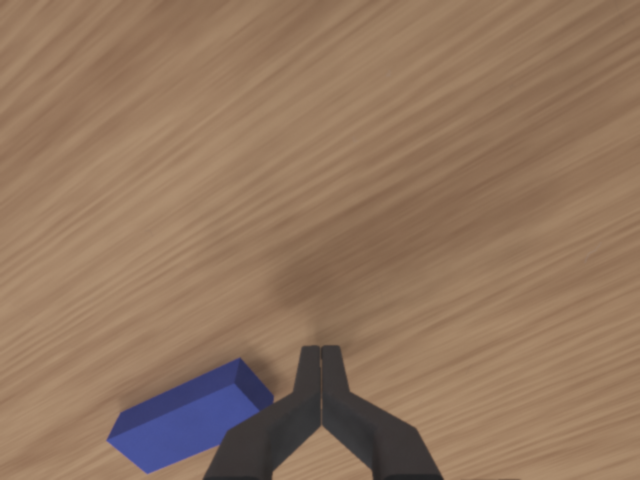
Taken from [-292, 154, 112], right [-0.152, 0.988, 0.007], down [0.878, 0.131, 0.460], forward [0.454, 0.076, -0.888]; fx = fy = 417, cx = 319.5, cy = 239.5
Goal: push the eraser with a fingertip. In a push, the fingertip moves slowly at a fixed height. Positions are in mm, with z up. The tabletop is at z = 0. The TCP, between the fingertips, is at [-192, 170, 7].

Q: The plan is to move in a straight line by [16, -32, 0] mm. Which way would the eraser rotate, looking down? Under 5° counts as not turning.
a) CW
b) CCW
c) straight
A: b

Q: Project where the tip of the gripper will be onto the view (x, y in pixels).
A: [223, 388]

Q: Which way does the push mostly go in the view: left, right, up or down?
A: left

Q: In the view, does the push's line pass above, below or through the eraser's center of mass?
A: Above it

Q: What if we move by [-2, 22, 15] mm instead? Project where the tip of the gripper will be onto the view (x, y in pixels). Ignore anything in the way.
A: [394, 402]
